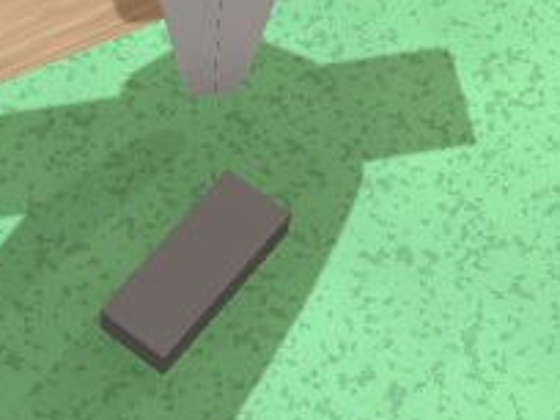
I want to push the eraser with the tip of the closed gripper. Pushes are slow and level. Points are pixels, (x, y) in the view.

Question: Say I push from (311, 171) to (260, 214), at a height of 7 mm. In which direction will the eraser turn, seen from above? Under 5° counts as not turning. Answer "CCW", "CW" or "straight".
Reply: straight
